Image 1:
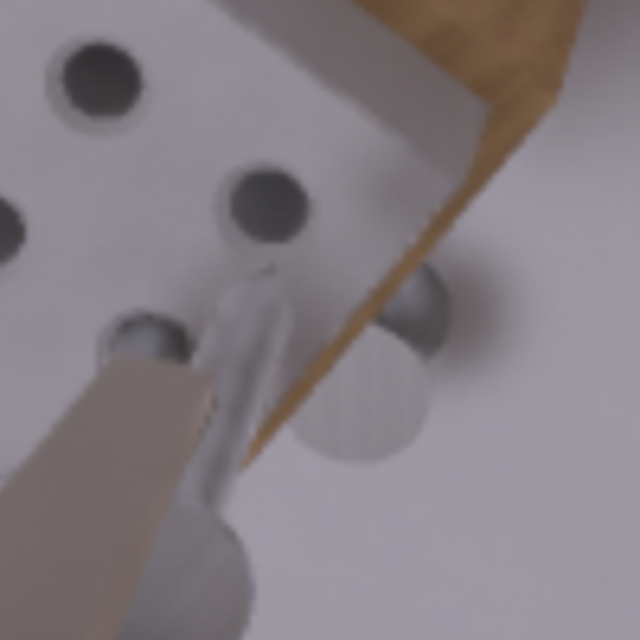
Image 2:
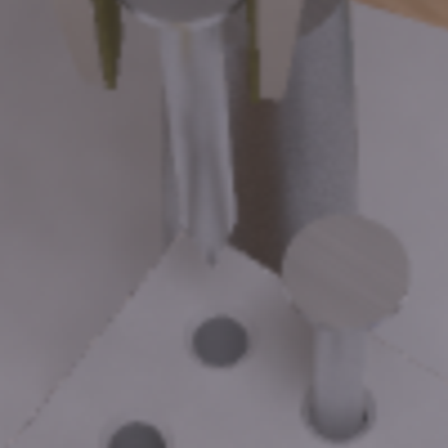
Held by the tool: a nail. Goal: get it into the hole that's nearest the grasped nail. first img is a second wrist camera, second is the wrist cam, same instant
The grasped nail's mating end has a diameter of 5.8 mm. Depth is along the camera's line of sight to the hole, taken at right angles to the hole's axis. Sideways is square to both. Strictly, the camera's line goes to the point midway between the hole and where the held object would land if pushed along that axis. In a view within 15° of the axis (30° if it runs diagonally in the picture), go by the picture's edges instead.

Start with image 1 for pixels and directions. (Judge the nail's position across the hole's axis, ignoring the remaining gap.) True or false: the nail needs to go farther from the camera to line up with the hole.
True
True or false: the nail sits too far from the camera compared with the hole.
False
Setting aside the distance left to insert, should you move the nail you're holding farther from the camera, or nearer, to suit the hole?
Farther
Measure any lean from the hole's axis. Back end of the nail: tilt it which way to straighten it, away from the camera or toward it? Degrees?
Away from the camera, 2.0°
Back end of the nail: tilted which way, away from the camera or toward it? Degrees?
Toward the camera, 2.0°
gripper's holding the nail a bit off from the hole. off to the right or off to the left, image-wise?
to the right
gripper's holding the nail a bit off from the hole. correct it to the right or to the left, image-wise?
to the left
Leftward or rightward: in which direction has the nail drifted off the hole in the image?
Rightward
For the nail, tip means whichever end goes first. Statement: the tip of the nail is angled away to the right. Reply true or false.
false
